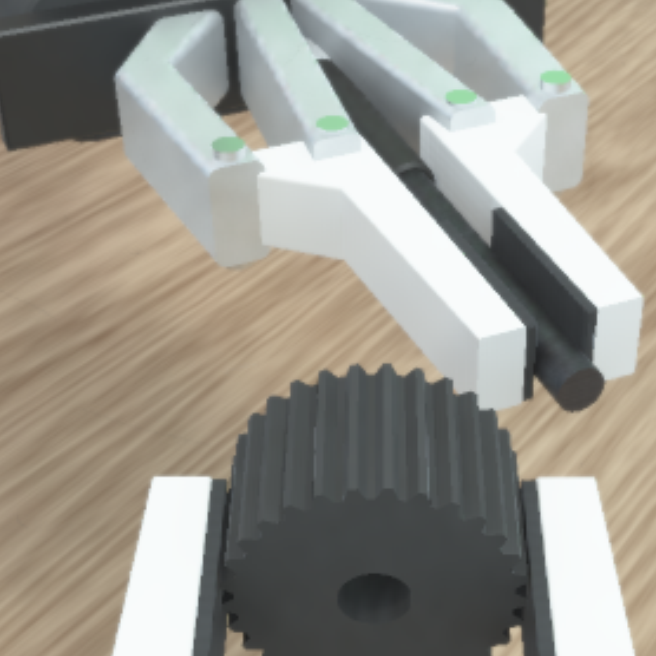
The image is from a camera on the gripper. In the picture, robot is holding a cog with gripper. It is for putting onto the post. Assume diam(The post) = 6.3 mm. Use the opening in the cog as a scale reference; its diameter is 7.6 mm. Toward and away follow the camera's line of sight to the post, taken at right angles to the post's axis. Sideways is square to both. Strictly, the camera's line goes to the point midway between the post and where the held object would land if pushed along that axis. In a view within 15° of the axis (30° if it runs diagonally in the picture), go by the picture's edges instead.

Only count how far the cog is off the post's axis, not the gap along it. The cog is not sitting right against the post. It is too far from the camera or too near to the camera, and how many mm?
Too near to the camera, by 15.8 mm.
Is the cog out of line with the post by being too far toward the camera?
Yes
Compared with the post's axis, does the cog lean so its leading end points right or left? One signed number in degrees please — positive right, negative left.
+21
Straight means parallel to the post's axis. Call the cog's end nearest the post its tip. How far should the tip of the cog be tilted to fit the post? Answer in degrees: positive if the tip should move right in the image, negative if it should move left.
-21°
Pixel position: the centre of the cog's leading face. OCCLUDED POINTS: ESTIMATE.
(374, 473)
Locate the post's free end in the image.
(581, 390)
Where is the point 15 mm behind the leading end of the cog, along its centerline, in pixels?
(374, 574)
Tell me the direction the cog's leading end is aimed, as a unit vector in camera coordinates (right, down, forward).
[-0.01, -0.69, 0.72]
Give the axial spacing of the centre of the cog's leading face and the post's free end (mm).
6.1 mm
